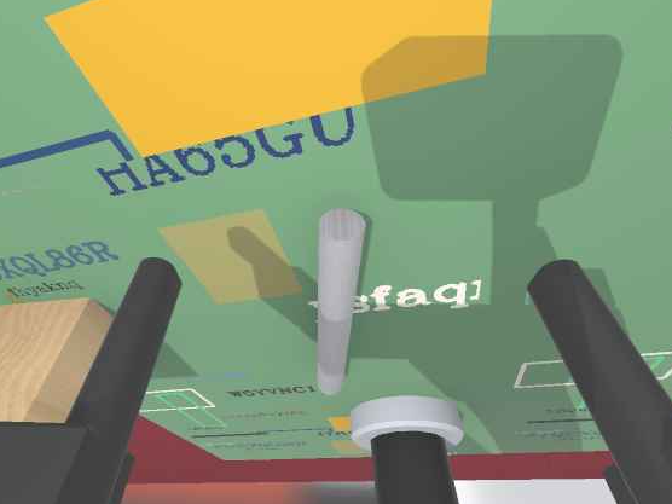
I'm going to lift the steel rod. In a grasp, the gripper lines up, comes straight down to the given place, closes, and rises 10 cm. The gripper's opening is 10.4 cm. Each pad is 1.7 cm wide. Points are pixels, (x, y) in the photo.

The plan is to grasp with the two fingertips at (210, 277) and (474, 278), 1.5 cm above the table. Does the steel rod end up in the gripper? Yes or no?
No
